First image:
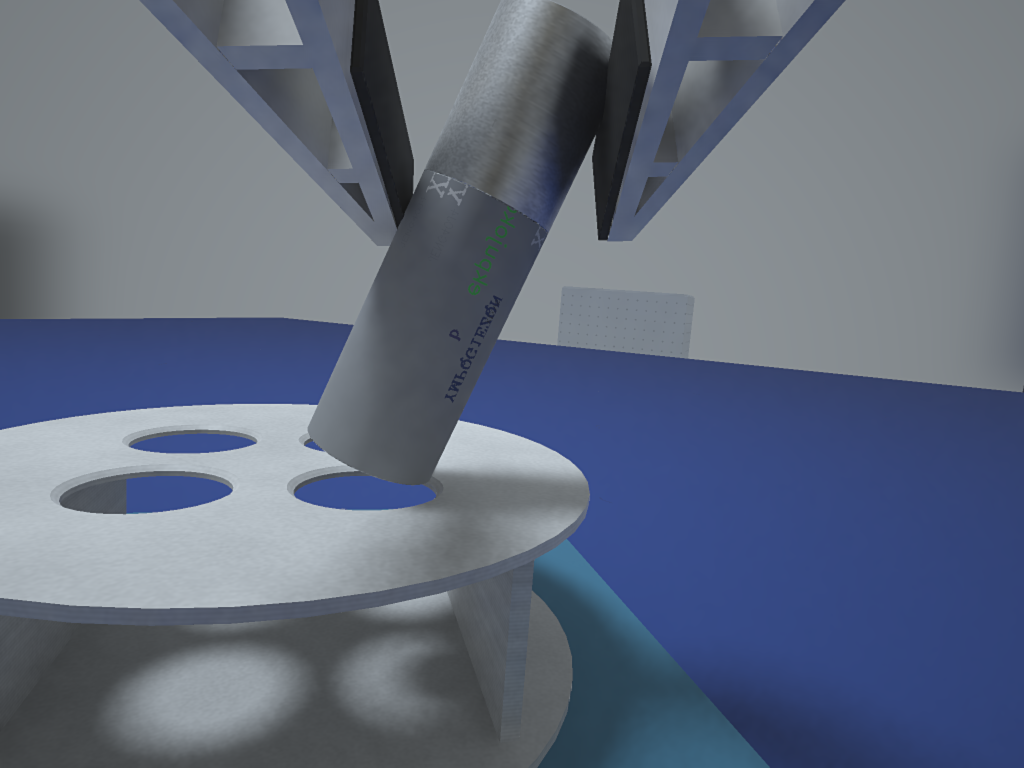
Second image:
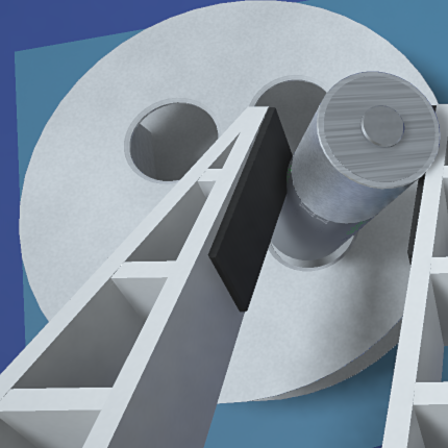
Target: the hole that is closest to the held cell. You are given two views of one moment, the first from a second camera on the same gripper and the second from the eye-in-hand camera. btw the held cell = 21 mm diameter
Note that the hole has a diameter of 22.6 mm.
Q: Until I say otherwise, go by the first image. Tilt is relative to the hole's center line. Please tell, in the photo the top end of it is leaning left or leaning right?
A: right
